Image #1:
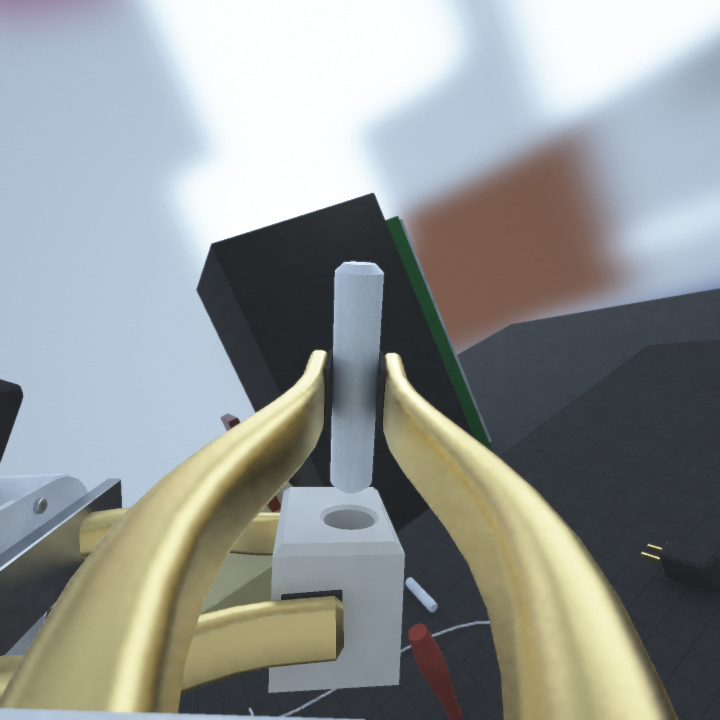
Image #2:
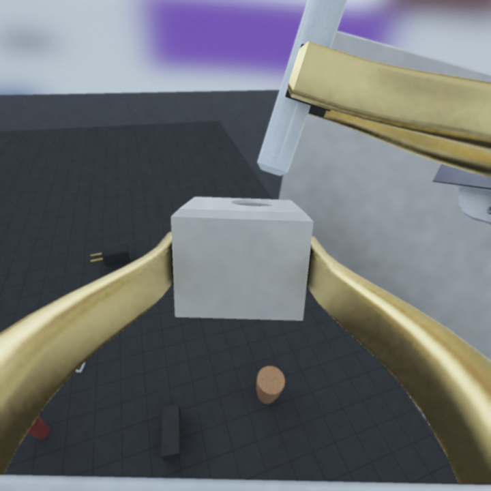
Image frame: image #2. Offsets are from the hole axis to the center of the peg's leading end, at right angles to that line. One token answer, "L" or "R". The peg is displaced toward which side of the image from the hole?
R

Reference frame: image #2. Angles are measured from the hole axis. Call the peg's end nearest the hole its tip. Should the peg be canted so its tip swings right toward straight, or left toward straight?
Right

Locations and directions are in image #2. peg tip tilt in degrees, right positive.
-15.4
